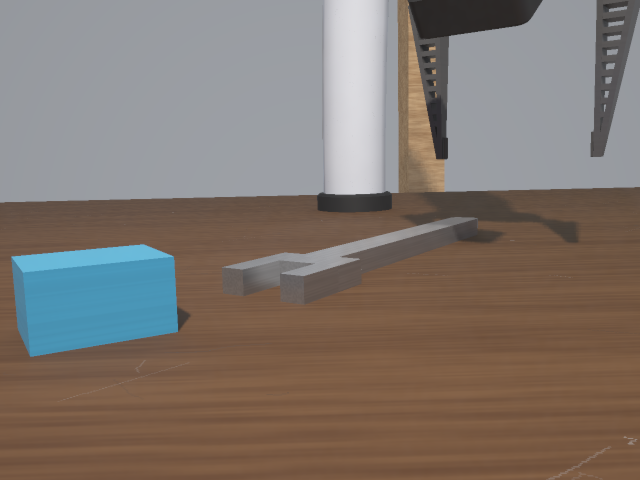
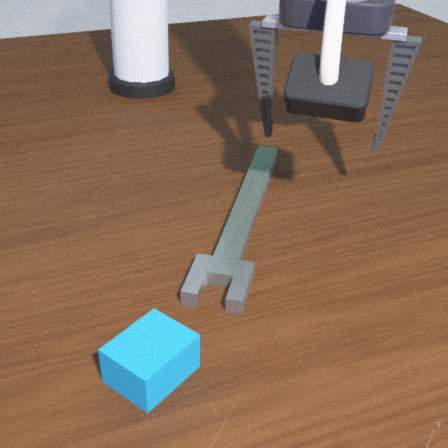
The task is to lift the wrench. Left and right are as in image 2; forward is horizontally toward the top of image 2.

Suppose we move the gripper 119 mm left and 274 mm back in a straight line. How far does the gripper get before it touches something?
All the way
